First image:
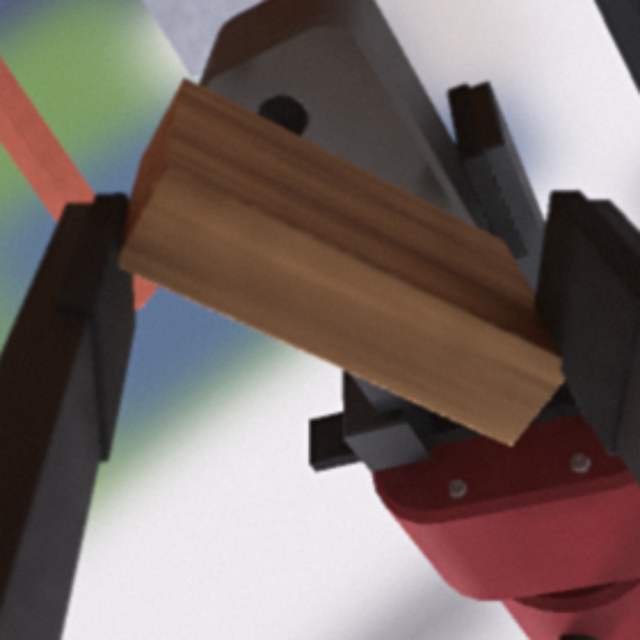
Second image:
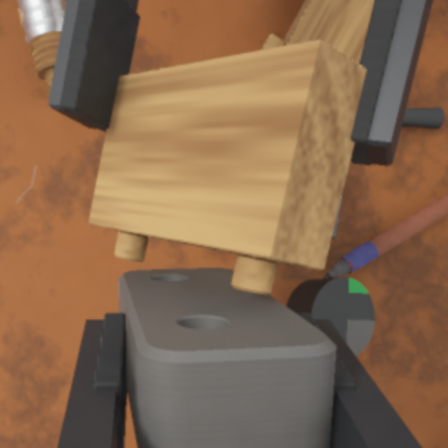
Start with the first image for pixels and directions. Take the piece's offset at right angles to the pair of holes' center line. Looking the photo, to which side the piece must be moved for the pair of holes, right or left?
Right
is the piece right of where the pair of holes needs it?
no
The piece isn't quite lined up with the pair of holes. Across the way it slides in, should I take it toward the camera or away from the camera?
away
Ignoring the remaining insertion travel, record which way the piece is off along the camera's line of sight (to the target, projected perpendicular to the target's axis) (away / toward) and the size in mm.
Toward, 7.9 mm
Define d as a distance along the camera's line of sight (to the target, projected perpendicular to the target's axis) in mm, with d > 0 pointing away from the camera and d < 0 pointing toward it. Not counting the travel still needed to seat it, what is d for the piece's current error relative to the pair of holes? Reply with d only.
-7.9
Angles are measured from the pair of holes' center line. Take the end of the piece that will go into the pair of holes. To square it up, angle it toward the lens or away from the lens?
Toward the lens
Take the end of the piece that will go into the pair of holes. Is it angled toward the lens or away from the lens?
Away from the lens
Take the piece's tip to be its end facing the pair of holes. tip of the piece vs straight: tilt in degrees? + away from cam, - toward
+12°
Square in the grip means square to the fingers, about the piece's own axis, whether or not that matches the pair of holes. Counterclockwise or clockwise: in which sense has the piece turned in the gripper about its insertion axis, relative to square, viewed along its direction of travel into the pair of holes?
Clockwise
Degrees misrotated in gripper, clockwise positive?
+29°
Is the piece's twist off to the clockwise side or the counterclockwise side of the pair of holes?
counterclockwise
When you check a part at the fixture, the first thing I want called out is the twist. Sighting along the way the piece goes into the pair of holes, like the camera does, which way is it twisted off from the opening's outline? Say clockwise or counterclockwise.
counterclockwise
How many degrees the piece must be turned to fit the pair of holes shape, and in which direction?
30° clockwise
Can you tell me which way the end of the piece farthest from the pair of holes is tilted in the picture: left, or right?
Right
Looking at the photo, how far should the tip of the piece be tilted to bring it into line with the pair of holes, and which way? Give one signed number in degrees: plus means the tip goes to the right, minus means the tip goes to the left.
8°
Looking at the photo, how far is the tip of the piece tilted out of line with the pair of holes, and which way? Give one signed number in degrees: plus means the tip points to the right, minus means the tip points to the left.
-8°
